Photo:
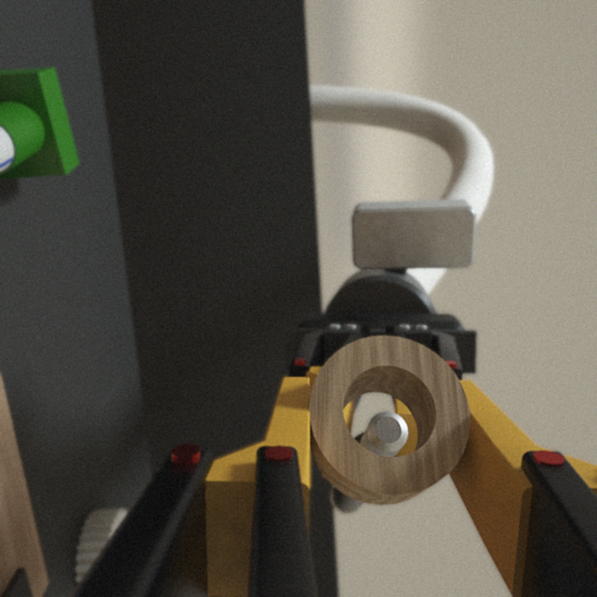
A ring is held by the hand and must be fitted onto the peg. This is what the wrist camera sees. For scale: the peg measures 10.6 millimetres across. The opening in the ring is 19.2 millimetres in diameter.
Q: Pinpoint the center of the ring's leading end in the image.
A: x=377, y=431
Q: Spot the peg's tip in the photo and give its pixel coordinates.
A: x=388, y=429
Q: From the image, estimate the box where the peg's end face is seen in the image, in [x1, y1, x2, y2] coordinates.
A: [375, 416, 401, 442]
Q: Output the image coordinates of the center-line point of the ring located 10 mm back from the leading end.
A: x=383, y=421
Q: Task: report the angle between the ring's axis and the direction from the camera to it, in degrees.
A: 15
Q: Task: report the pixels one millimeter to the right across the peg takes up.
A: 3.9
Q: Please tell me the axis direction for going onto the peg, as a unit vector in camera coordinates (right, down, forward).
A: [0.00, 0.46, 0.89]
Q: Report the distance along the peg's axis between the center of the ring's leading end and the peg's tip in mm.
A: 9.2 mm
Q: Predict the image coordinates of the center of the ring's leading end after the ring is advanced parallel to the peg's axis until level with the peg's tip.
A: x=373, y=439
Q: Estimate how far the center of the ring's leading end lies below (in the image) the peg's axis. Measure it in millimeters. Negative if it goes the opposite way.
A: 2.6
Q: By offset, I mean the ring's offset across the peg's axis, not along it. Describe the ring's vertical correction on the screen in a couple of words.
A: Move it up
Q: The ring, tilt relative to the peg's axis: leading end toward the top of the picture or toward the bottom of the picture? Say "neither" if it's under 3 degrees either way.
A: neither
